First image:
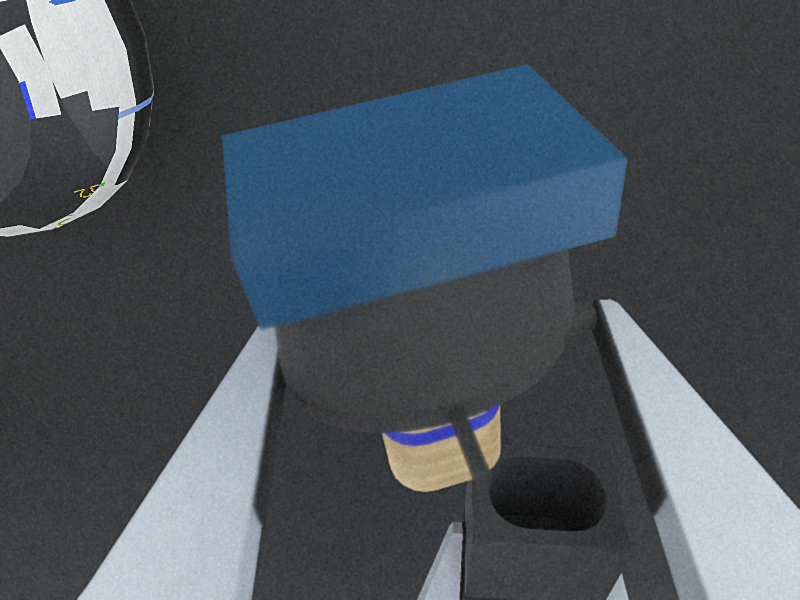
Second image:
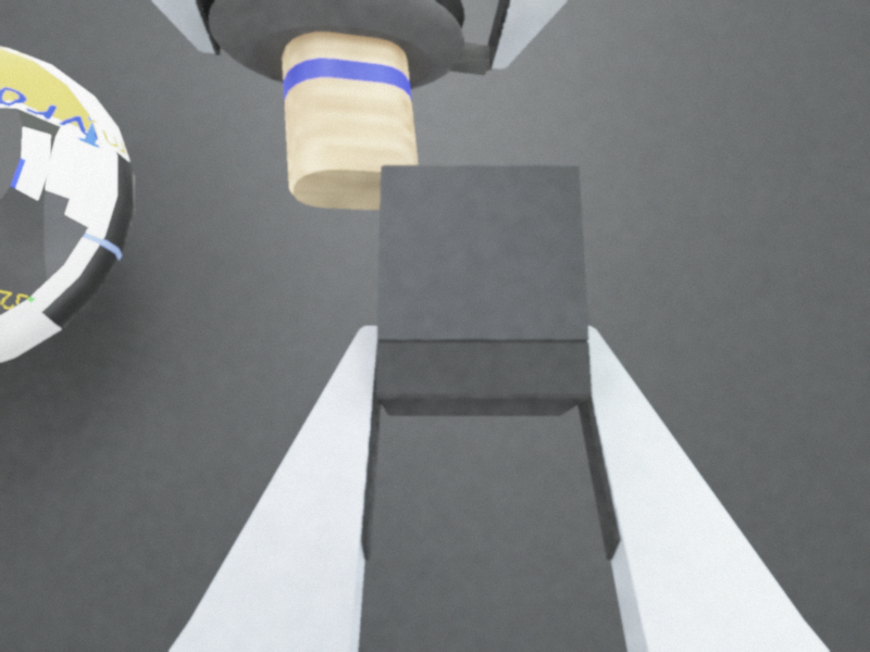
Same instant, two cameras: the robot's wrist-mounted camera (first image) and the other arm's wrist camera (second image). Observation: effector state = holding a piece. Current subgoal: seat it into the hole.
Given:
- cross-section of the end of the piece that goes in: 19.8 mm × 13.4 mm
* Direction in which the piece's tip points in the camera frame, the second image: [0.10, 0.96, -0.25]
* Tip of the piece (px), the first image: (444, 453)
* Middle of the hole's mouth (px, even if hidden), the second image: (475, 195)
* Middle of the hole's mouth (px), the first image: (546, 492)
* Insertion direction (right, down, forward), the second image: [0.00, 0.97, -0.25]
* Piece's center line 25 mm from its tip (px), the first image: (432, 362)
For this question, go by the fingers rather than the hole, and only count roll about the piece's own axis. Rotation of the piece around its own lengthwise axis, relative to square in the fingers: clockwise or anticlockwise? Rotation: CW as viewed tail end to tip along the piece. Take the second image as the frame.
Anticlockwise
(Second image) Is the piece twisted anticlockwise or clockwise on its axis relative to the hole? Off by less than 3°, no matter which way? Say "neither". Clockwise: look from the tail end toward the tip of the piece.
Anticlockwise
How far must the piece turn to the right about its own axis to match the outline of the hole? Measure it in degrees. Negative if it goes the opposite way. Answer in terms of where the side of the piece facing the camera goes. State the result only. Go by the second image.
-18
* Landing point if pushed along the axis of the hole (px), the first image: (444, 462)
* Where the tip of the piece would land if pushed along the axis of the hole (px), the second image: (355, 209)
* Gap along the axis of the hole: 3.1 mm
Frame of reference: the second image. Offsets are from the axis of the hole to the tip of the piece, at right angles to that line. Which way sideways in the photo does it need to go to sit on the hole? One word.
right
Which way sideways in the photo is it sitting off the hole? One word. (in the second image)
left
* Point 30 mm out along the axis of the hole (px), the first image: (578, 386)
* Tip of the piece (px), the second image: (355, 190)
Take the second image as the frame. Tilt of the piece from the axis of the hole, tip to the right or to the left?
Right
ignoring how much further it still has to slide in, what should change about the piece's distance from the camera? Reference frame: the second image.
make it closer
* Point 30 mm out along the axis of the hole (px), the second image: (472, 18)
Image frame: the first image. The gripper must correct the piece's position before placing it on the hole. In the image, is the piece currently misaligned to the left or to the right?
To the left
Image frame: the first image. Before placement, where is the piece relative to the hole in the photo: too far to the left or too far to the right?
It's too far to the left.
